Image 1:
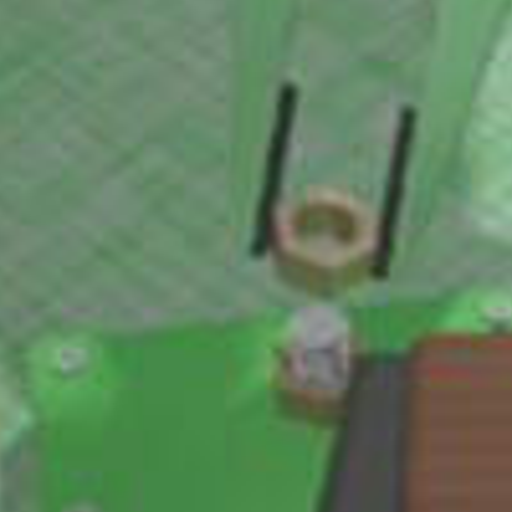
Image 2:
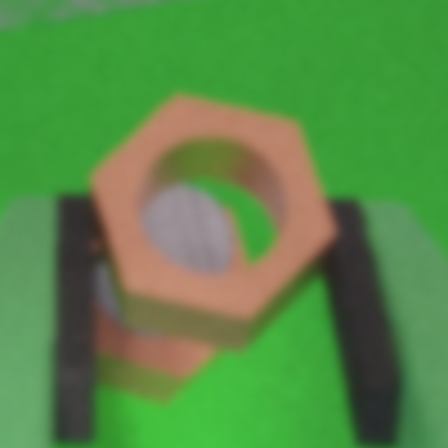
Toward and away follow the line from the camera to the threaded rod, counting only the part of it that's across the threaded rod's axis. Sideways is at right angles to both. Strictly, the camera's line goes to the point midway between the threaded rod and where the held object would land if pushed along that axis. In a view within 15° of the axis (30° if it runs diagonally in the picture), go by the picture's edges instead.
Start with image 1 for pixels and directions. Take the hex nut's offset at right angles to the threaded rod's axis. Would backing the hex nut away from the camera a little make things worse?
Yes

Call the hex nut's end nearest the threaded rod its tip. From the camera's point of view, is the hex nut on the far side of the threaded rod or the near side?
The far side

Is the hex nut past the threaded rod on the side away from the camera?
Yes

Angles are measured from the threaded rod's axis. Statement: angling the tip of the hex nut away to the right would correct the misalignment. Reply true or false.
true
